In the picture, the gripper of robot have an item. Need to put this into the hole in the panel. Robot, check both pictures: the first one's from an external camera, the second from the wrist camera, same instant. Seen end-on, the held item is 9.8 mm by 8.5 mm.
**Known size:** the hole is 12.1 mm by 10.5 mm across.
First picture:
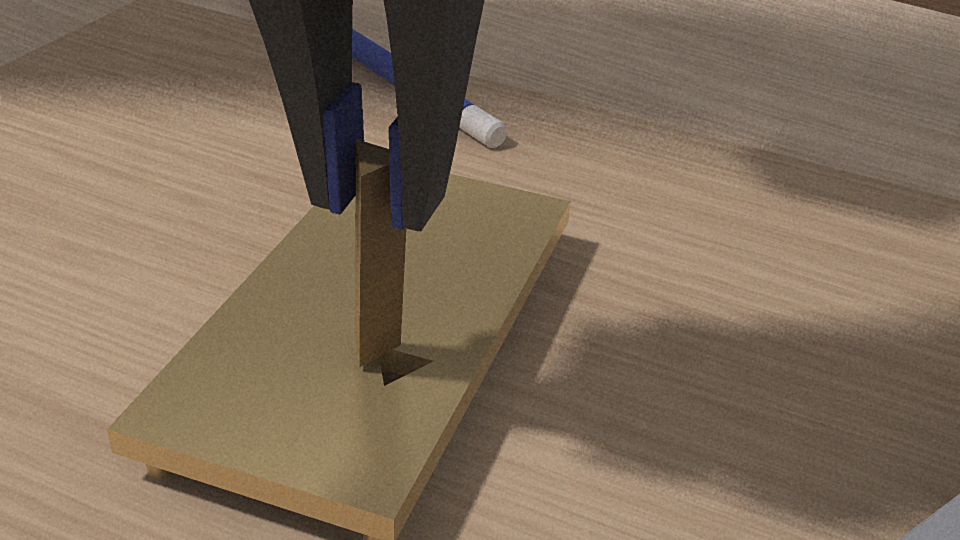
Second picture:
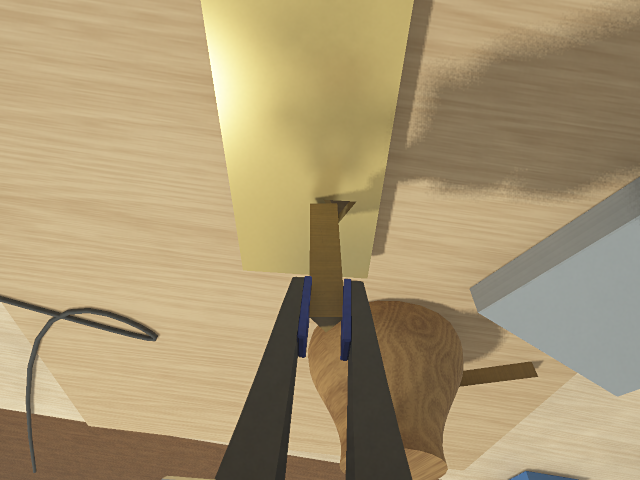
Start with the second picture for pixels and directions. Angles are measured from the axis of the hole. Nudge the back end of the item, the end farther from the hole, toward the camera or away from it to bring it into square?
Toward the camera

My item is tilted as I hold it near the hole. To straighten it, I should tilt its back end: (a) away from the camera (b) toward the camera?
b

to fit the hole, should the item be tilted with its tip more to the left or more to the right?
right

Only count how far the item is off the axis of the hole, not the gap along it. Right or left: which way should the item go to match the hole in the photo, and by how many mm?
Right, 5.9 mm
